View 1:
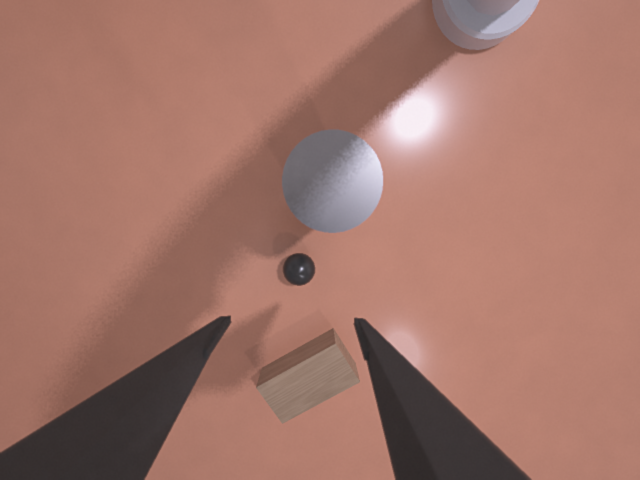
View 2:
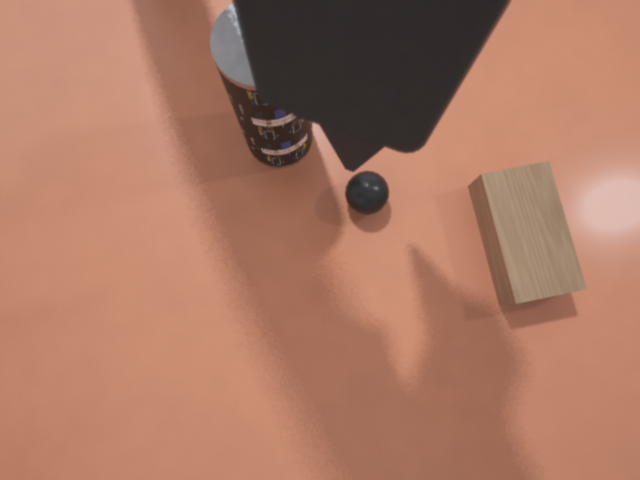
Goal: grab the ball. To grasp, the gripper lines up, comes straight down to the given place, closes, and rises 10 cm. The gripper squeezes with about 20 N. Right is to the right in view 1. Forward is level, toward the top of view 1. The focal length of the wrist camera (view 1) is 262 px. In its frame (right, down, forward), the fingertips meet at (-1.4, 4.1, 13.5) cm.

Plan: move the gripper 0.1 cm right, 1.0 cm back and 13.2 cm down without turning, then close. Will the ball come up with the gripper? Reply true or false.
true

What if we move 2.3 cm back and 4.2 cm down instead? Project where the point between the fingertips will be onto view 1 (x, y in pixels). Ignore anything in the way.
(298, 321)

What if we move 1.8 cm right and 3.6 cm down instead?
(324, 293)
